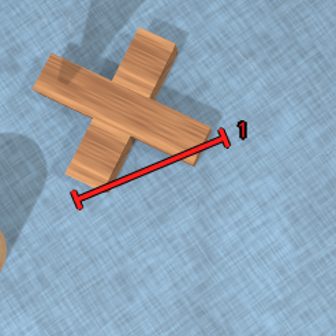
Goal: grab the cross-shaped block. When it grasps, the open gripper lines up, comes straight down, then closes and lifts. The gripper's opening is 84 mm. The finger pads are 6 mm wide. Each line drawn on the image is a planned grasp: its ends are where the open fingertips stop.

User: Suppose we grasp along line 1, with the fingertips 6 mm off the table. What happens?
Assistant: It slips out as the fingers close.
